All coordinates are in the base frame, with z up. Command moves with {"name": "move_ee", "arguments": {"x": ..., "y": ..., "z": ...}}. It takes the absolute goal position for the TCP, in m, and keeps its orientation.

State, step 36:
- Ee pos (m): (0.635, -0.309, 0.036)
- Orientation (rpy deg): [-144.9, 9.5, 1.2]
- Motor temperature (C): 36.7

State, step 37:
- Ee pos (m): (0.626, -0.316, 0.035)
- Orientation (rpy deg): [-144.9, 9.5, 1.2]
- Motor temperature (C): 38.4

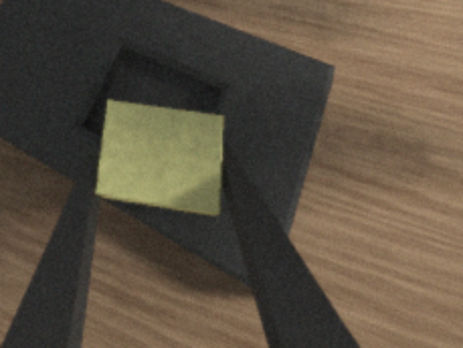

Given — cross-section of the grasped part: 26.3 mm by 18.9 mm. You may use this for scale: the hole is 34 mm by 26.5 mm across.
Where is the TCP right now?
(0.626, -0.316, 0.035)
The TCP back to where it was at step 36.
{"name": "move_ee", "arguments": {"x": 0.635, "y": -0.309, "z": 0.036}}
